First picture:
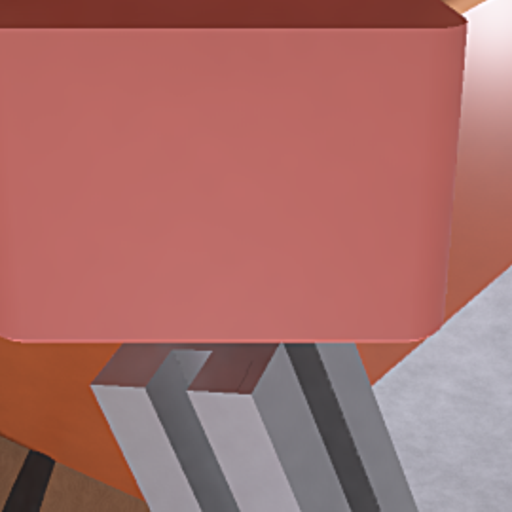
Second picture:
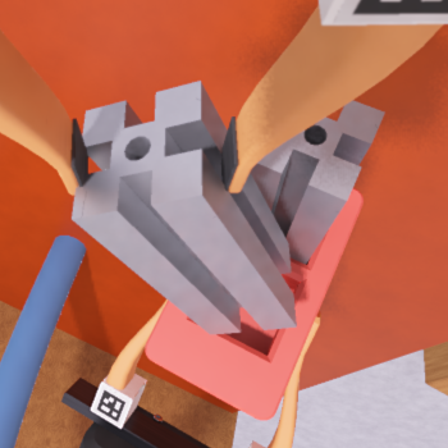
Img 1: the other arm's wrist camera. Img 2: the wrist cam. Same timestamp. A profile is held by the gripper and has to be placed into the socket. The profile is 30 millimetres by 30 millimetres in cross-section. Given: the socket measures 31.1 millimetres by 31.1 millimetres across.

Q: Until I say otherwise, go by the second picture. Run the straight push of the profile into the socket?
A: Not yet. Swing the profile's tail end 17.9° right and 9.8° down in the image, pivoting on its tip. Roll it 28.5° clockwise, as seen from its tail end. Then slide it straight in.
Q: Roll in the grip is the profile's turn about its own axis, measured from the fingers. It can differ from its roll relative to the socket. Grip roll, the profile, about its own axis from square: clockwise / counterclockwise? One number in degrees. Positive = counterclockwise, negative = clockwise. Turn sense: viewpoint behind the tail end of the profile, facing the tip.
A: -3.0
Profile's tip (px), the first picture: (210, 322)
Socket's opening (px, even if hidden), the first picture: (210, 202)
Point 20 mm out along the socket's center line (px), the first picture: (210, 316)
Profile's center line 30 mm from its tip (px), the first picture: (272, 466)
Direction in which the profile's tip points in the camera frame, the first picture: [-0.35, -0.90, -0.24]
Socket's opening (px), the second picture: (247, 298)
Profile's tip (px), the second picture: (249, 288)
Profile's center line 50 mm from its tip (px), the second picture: (201, 228)
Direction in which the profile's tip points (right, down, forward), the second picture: [0.40, 0.50, 0.77]
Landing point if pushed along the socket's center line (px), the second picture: (246, 298)
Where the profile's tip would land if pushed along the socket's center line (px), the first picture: (210, 202)
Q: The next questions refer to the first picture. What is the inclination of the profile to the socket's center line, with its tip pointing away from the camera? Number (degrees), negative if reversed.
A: -0.2
